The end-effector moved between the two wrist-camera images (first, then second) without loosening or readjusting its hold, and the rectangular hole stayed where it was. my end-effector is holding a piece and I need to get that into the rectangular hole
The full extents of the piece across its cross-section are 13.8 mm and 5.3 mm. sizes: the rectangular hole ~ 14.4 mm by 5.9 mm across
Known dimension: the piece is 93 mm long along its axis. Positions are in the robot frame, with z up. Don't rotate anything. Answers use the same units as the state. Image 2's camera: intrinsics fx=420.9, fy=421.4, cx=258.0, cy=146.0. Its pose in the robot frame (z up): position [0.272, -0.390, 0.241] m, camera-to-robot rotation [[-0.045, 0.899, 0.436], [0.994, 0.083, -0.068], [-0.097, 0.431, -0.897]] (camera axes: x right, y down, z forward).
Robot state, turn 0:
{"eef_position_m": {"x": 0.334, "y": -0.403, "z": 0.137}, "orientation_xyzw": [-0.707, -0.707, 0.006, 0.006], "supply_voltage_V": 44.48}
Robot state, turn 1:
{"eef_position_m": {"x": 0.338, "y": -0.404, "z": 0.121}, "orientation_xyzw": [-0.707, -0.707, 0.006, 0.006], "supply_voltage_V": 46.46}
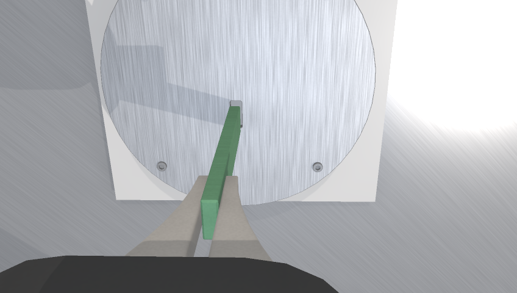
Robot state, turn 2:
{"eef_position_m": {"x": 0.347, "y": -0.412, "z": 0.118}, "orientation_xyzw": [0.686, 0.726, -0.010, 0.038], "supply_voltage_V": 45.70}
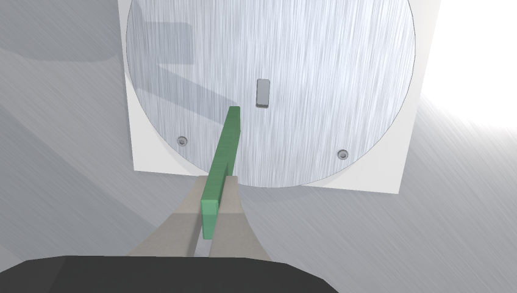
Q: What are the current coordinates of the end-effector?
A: {"x": 0.347, "y": -0.412, "z": 0.118}
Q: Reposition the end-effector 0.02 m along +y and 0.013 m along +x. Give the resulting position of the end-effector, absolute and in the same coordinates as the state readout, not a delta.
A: {"x": 0.360, "y": -0.392, "z": 0.118}
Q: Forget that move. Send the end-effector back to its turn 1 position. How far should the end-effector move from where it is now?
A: {"x": -0.009, "y": 0.008, "z": 0.003}
